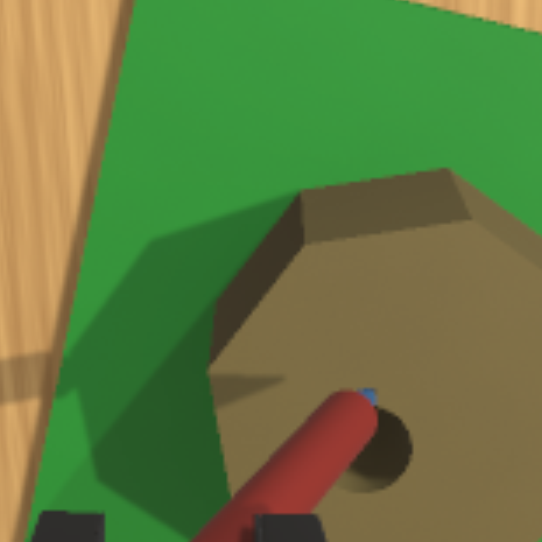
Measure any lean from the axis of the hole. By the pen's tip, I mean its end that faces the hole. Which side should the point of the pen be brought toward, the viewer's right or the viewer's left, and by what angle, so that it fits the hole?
The viewer's left, 19°
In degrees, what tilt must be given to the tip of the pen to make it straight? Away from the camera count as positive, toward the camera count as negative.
-6°
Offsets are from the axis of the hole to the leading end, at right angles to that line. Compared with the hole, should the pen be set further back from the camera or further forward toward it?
Further back
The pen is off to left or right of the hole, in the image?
Right
